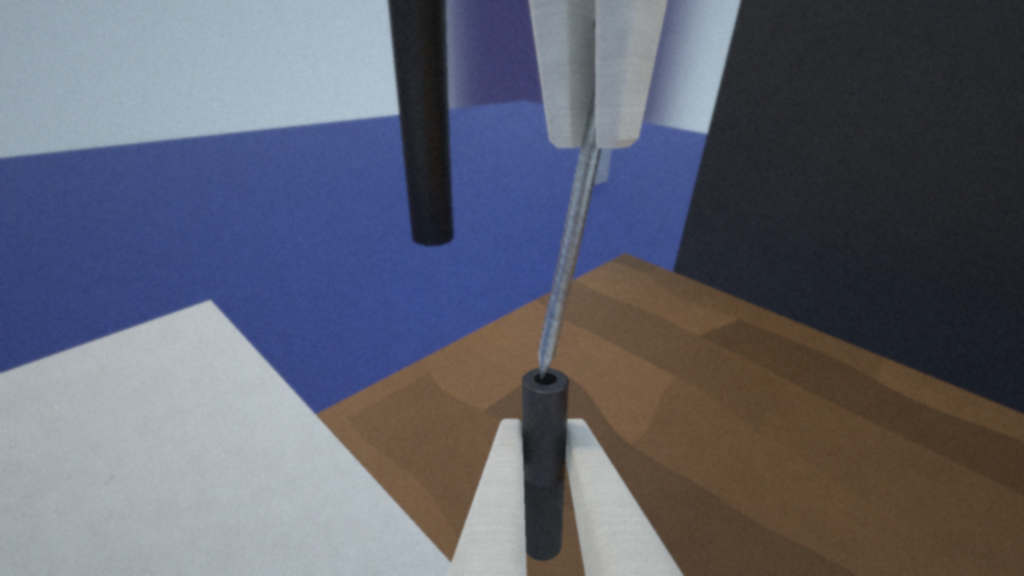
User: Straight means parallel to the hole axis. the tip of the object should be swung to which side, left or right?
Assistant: right
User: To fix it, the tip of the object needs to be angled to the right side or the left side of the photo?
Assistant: It needs to be angled to the right side.
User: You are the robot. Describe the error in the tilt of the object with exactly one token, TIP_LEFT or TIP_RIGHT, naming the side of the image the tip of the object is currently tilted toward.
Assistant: TIP_LEFT
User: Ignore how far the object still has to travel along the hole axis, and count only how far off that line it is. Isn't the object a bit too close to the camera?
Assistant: Yes
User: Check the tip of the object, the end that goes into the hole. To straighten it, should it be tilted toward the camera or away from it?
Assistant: Away from it
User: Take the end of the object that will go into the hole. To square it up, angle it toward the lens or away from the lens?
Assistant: Away from the lens
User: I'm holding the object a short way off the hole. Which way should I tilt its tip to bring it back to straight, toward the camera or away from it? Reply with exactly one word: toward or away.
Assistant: away
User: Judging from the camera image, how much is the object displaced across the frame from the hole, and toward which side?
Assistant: 0.9 mm toward the left
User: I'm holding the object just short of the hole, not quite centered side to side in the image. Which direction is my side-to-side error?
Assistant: Leftward.
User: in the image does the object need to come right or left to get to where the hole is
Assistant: right
